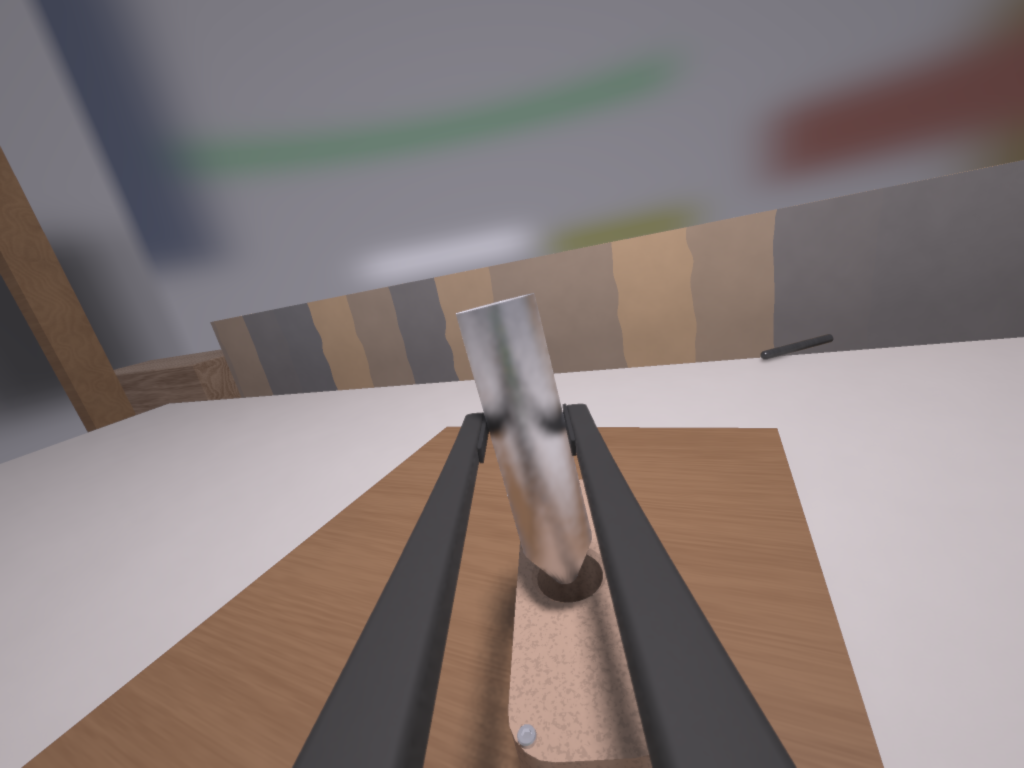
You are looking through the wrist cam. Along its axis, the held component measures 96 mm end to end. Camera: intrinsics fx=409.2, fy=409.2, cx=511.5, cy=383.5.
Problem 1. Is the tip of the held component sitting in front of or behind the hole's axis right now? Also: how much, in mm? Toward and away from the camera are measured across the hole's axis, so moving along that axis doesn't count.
In front, 10 mm

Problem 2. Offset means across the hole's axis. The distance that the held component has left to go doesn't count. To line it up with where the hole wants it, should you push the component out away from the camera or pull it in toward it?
Push out

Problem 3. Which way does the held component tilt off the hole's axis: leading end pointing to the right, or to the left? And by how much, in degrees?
Right, 3°

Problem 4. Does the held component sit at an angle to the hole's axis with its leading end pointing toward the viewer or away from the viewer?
Toward

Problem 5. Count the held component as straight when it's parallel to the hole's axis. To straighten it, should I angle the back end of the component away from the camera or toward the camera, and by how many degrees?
Toward the camera, 4 degrees

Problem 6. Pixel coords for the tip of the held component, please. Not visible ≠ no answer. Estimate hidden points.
x=566, y=576

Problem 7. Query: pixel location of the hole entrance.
x=568, y=571

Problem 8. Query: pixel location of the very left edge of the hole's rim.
x=536, y=576

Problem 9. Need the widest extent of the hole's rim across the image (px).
66 px

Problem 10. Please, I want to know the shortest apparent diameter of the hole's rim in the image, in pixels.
49 px

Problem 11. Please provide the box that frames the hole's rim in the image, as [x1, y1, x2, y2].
[536, 548, 602, 598]

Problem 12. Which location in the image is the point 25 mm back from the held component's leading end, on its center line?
x=549, y=512

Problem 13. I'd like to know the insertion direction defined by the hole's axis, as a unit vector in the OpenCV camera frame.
[0.19, 0.94, 0.29]

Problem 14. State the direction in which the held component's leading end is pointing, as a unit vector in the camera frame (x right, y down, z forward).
[0.25, 0.94, 0.22]

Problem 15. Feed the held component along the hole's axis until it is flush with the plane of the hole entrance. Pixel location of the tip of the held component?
x=569, y=593
